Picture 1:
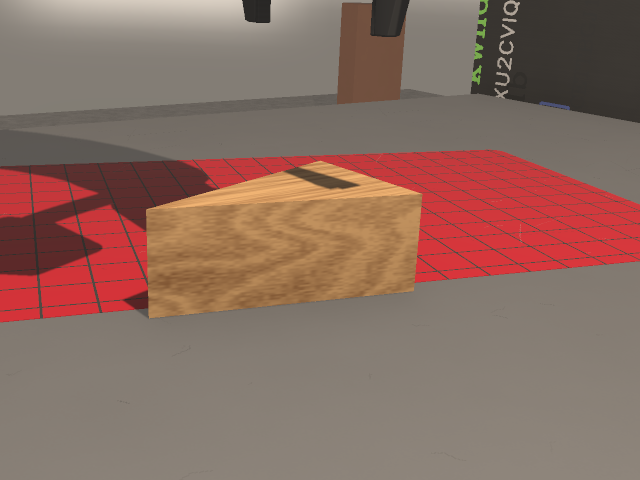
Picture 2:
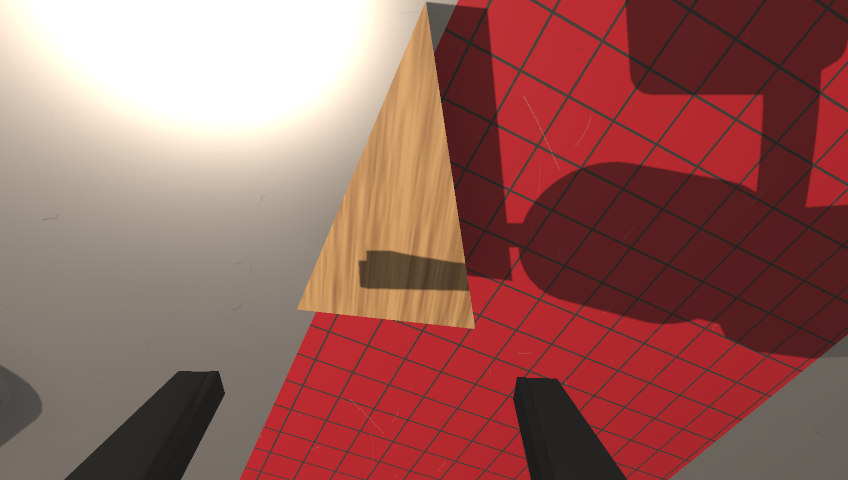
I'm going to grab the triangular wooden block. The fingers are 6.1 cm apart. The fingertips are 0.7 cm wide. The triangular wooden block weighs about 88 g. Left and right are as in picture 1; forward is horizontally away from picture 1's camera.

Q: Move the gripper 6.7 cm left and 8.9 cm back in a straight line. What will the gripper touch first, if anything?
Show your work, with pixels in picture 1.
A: Path of the gripper's tip: (316, 28) to (70, 38)
Height above the table: 10.4 cm to 10.4 cm
Nothing is in the way.
Answer: Nothing
